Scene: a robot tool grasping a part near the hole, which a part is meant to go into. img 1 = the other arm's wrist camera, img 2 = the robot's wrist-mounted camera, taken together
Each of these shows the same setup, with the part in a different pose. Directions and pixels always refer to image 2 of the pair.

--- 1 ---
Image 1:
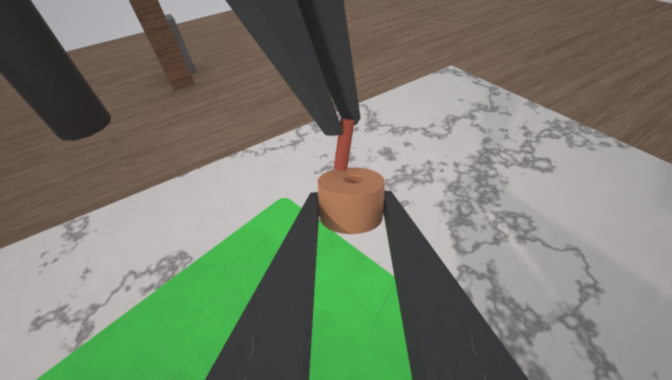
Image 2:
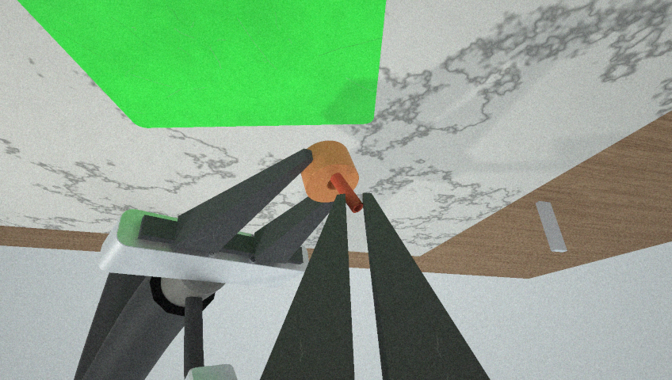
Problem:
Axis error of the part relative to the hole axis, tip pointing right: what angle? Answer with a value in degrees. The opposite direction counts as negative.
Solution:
-12.3

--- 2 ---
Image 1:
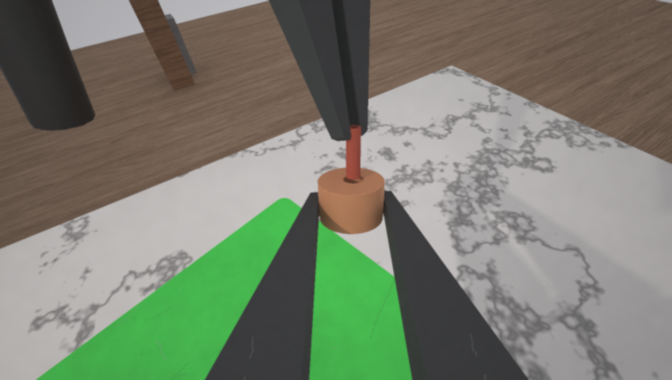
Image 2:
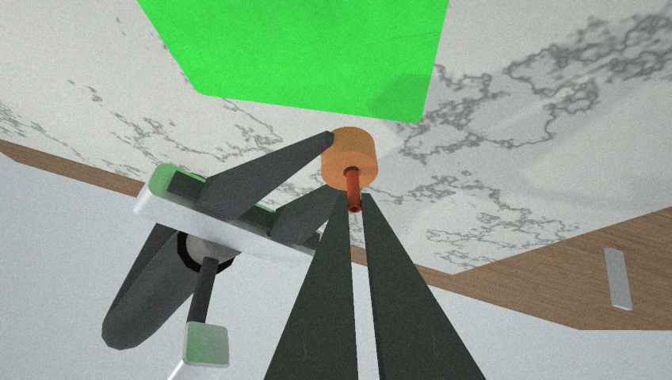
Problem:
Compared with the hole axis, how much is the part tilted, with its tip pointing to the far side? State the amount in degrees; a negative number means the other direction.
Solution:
0.0
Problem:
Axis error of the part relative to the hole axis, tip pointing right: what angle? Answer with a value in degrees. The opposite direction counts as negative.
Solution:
0.0

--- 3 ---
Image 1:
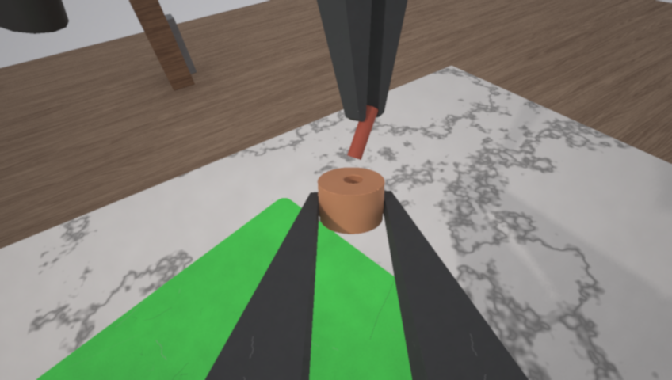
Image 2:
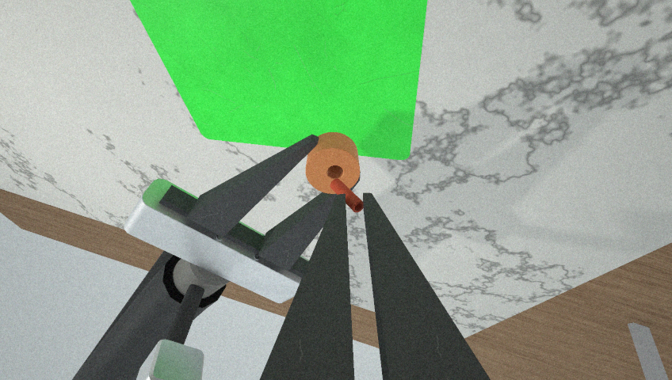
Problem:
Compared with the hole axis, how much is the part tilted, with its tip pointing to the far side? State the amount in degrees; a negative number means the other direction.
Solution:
2.0
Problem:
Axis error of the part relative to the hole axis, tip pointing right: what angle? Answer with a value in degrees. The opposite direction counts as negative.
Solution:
-28.9
